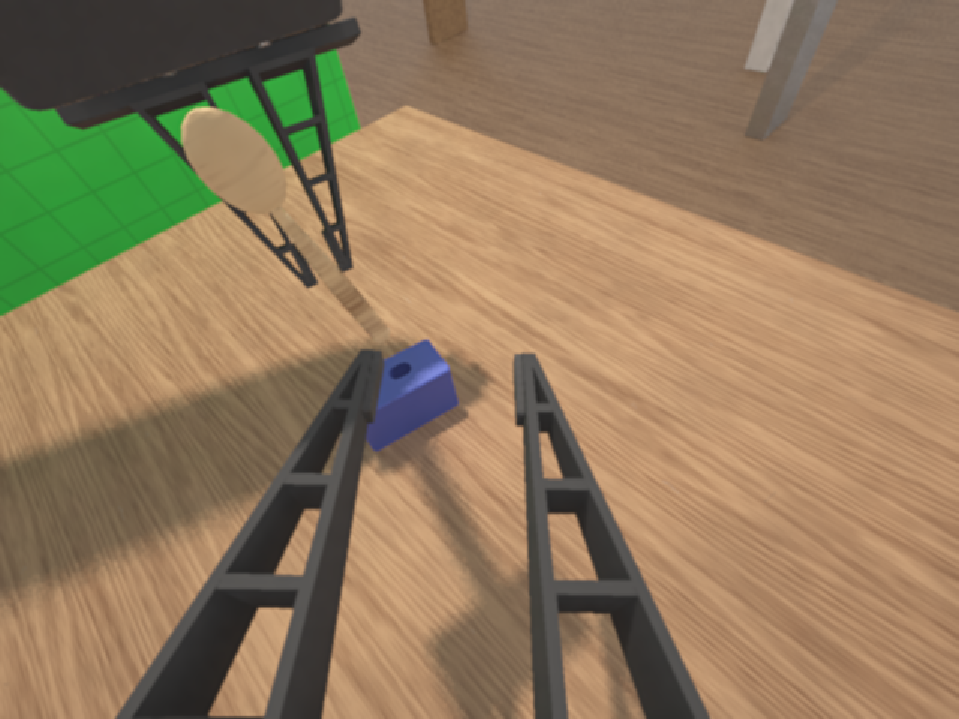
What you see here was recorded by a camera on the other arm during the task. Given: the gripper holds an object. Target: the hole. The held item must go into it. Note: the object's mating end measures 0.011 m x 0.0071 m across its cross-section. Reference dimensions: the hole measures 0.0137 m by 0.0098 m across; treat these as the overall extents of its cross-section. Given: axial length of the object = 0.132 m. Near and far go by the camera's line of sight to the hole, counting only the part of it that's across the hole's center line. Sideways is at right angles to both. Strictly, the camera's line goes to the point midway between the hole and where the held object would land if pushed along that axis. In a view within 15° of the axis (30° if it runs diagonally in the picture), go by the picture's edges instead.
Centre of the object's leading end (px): (385,338)
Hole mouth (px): (400,370)
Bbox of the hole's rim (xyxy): [388, 362, 411, 379]
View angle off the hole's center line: 39°
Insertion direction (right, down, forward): [0.10, 0.60, 0.79]
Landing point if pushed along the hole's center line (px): (393,357)
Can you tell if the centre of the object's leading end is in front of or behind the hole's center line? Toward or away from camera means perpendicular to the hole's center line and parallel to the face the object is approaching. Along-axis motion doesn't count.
Behind
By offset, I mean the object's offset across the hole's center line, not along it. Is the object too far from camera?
Yes
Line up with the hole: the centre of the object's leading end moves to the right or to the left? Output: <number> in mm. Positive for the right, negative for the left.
0.7
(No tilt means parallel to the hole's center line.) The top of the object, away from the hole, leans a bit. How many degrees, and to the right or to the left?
13° to the left
